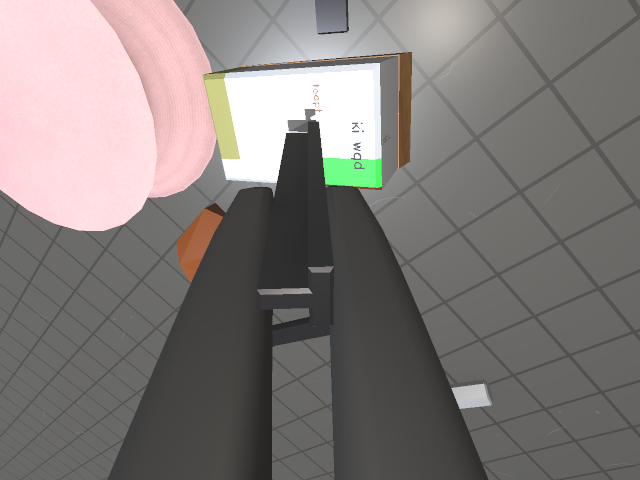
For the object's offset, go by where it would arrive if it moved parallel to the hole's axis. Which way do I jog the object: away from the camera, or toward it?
away
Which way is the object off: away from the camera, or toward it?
toward
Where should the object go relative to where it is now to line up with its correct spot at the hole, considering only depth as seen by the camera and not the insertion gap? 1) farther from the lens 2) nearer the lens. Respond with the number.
1
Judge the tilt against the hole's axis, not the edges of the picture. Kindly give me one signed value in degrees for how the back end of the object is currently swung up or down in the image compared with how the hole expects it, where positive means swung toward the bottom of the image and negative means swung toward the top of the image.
+12°
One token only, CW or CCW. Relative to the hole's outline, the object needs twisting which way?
CCW
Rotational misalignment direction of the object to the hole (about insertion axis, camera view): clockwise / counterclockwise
clockwise
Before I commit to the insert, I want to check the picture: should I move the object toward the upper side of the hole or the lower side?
Move it toward the upper side in the picture.
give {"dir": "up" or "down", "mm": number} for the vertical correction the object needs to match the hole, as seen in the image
{"dir": "up", "mm": 2.9}
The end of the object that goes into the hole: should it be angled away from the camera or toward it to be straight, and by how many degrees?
Toward the camera, 22°
